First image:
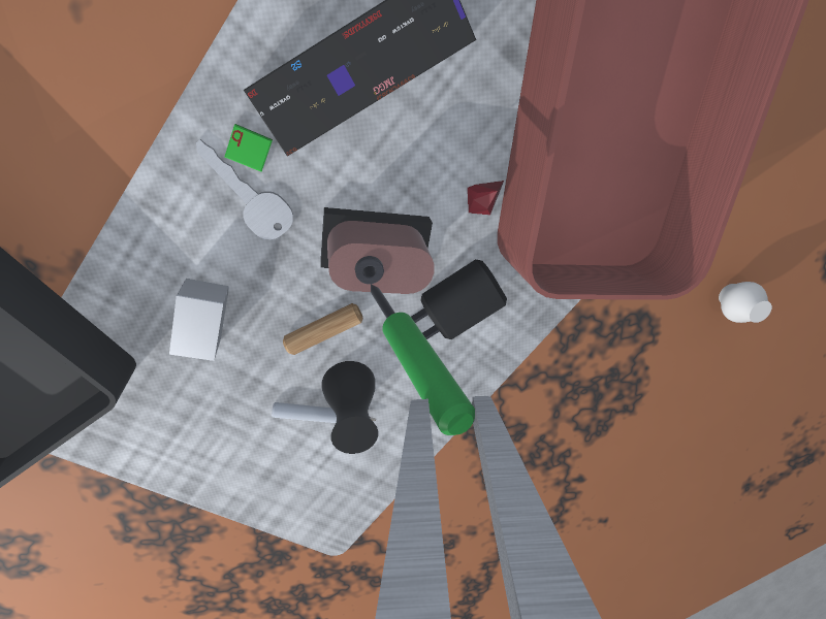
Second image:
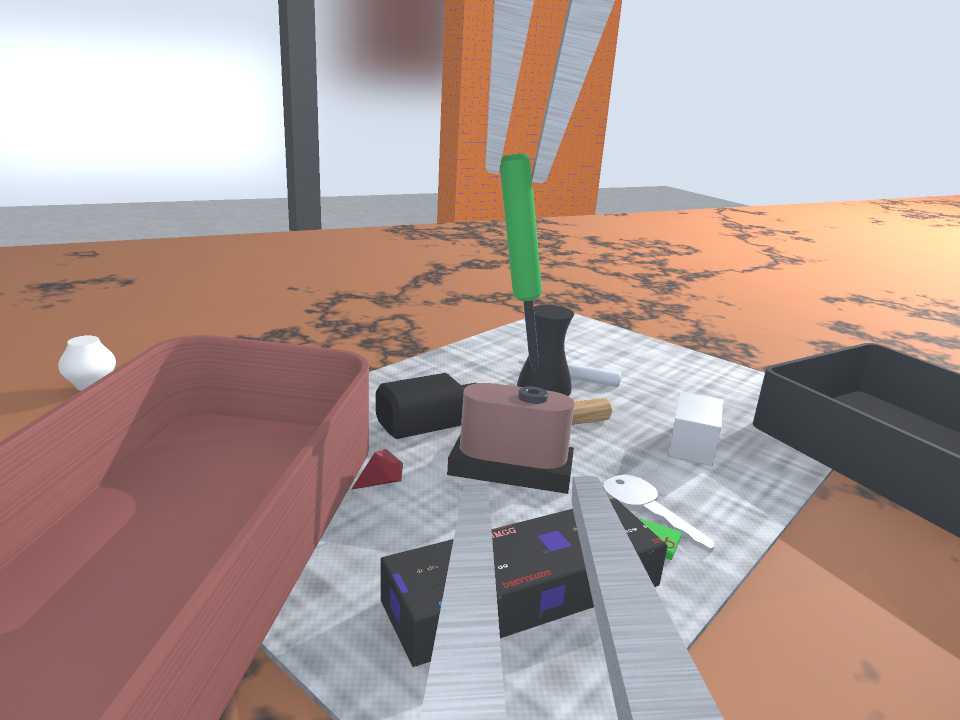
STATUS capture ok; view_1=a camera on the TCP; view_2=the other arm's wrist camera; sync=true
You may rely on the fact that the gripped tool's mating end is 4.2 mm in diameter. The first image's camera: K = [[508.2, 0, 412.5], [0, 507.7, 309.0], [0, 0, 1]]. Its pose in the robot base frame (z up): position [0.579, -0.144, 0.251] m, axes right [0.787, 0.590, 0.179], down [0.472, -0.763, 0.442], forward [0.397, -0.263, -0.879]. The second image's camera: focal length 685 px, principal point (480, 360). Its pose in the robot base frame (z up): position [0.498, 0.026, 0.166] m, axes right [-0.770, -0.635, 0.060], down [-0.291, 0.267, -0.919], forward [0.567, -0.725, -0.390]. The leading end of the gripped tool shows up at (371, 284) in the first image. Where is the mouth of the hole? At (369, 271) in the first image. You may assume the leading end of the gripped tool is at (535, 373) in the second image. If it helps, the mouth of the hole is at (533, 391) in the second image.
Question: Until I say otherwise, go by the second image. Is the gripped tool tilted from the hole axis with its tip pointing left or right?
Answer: right
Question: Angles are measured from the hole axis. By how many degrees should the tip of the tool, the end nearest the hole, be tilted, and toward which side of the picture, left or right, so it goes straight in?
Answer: 11° to the left
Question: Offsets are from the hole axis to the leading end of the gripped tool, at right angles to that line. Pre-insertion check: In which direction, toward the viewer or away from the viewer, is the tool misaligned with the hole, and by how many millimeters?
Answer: Away from the viewer, 3 mm
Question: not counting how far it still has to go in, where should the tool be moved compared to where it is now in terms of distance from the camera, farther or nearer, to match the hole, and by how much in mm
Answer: nearer, 3 mm
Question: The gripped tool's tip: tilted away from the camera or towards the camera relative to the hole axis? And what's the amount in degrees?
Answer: away, 1°
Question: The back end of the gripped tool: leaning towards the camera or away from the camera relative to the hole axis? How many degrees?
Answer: towards, 1°
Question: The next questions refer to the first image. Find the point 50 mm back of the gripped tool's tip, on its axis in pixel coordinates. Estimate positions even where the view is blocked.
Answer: (410, 346)
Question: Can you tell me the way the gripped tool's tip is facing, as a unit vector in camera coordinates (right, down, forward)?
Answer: [-0.35, -0.49, 0.80]
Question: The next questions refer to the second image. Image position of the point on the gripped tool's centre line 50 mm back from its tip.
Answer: (524, 260)
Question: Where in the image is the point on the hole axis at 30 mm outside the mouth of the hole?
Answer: (540, 325)
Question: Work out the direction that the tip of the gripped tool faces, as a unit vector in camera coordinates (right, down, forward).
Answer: [0.12, 0.94, 0.31]
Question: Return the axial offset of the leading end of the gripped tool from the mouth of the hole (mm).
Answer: 7 mm
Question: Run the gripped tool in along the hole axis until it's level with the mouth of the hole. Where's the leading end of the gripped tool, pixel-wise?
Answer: (533, 389)
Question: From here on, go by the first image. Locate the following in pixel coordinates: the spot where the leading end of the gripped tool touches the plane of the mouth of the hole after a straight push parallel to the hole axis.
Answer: (369, 276)
